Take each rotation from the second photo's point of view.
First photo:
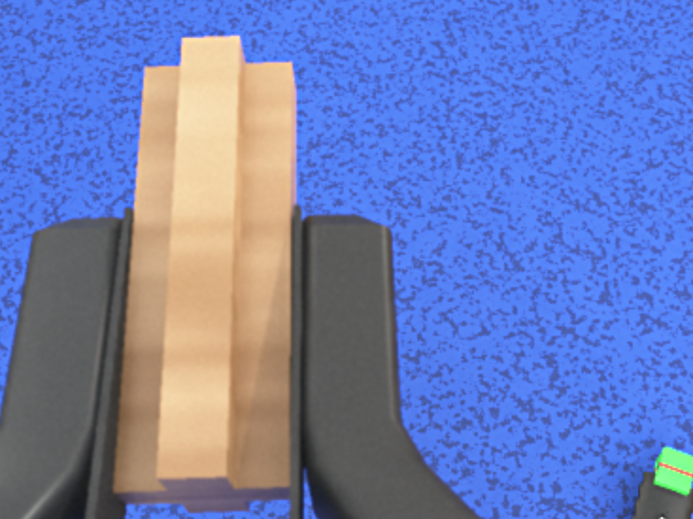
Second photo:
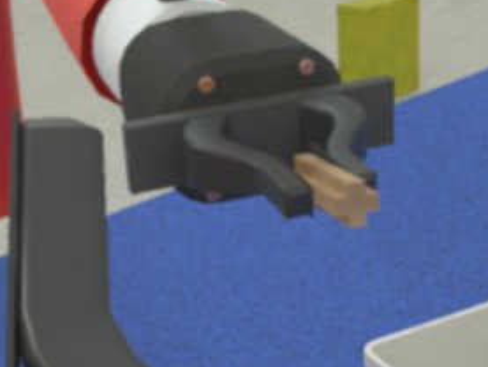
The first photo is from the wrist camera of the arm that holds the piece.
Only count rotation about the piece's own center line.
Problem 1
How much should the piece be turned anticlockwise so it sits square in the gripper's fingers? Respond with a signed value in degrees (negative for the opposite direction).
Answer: 2.7
